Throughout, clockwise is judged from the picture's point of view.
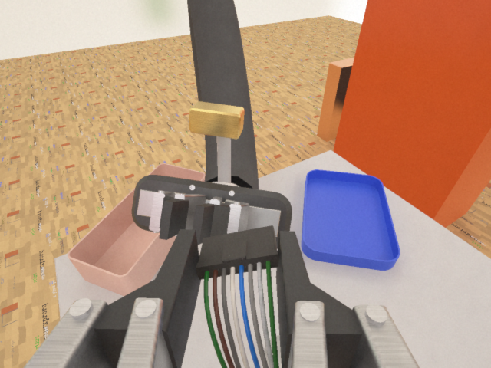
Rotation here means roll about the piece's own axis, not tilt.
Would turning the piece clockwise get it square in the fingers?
Yes

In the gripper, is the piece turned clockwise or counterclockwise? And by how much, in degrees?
Counterclockwise, 14 degrees
